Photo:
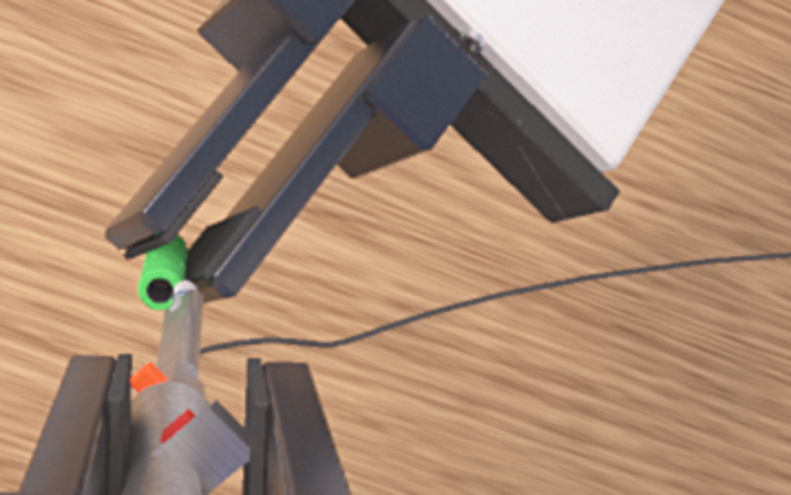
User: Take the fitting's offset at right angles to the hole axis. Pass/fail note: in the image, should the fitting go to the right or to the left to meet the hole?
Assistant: To the left
